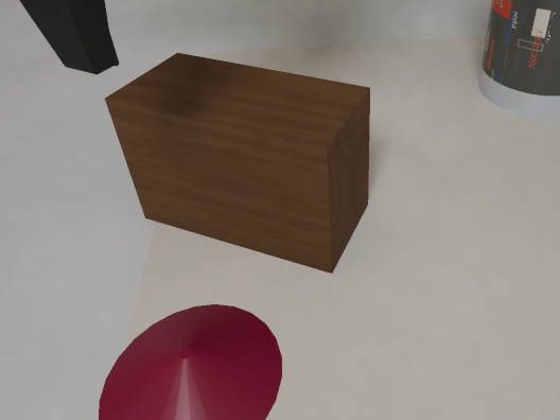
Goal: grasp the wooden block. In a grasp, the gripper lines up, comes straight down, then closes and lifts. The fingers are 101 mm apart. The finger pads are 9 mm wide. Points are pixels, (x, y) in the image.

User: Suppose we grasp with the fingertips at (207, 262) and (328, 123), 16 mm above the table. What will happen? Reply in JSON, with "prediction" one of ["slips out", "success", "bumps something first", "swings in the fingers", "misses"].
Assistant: {"prediction": "success"}
